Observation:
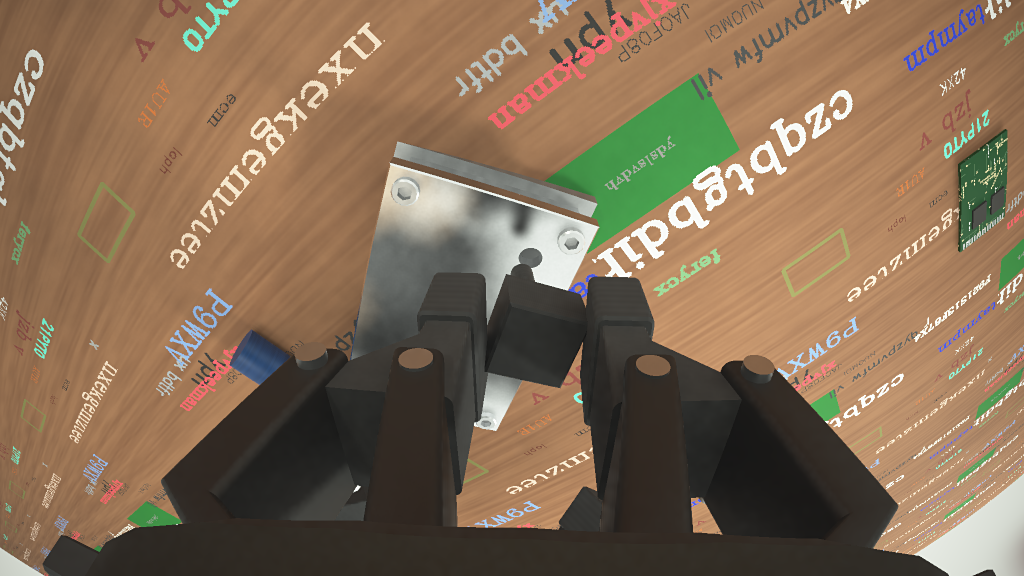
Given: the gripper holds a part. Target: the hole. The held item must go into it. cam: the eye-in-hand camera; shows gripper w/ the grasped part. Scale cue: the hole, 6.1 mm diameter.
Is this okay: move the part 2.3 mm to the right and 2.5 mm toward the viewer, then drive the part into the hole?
Not yet. That move goes the wrong way. Tilt the part's rear end 5° to the left and 7° away from the viewer, pivoting on its tip. Move the part 2.3 mm to the right and 2.5 mm away from the viewer. Then slide it straight in.
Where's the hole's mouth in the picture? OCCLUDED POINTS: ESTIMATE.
(530, 258)
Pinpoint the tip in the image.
(521, 273)
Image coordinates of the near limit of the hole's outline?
(530, 247)
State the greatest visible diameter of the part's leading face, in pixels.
22 px
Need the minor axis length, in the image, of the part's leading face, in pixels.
20 px
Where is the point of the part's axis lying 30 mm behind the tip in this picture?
(536, 347)
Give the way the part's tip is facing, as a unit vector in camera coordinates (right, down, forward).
[-0.07, -0.47, 0.88]
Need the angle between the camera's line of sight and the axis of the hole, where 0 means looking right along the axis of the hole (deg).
31°
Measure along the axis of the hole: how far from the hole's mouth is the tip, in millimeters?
11.0 mm
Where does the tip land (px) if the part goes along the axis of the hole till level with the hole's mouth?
(521, 249)
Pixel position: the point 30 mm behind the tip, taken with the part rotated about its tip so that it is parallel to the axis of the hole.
(523, 362)
